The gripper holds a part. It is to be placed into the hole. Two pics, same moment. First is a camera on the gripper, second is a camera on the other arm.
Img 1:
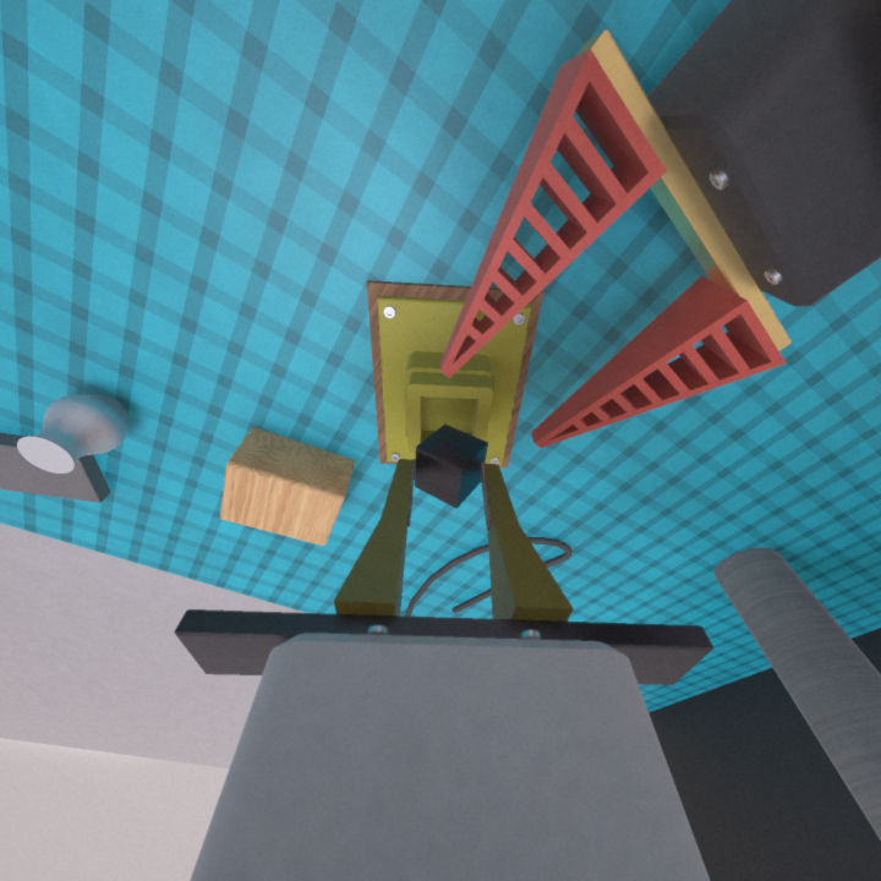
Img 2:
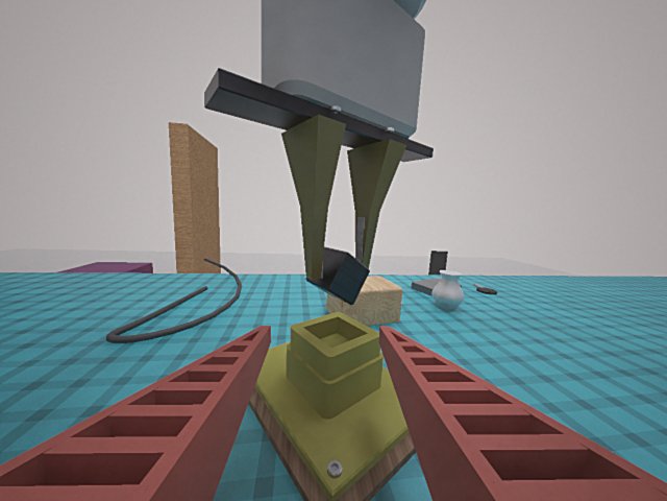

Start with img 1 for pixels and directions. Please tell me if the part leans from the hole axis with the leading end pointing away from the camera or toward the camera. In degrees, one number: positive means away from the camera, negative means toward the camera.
4

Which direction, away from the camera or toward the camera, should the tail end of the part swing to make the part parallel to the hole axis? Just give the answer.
Away

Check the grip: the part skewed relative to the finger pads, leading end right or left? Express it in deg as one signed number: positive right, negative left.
33

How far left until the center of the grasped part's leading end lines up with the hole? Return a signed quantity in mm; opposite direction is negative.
6.7

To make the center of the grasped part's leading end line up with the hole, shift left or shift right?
Left

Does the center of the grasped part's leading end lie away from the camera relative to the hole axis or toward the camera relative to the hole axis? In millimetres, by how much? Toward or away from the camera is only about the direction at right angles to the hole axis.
0.1 mm toward
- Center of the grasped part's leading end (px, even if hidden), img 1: (464, 452)
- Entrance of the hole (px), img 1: (448, 422)
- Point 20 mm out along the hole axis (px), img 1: (448, 448)
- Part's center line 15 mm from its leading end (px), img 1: (444, 470)
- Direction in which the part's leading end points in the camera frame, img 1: [0.54, -0.49, 0.68]
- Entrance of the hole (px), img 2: (335, 330)
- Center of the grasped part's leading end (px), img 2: (328, 293)
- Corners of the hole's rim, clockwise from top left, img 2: (303, 327), (337, 316), (368, 333), (331, 348)
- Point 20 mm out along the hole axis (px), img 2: (336, 296)
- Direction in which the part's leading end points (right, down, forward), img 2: [-0.47, 0.86, -0.21]
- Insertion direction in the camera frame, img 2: [-0.05, 0.99, 0.15]
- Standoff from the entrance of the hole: 23.2 mm
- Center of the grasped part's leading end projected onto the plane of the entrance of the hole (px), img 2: (326, 334)
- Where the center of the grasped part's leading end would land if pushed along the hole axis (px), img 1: (462, 421)
